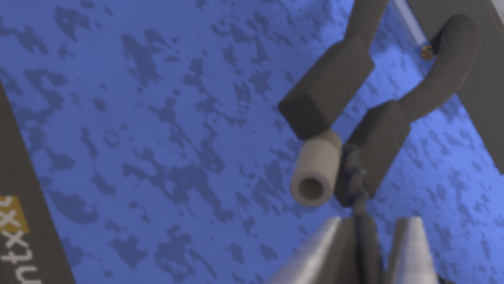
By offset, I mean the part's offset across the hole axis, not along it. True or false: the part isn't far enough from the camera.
True
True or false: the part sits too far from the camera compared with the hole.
False
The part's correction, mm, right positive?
-5.5 mm
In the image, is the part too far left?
No
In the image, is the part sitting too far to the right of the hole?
Yes
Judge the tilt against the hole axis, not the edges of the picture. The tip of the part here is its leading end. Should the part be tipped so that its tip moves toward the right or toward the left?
Its tip should move toward the right.
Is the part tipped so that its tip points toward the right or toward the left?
Its tip points toward the left.
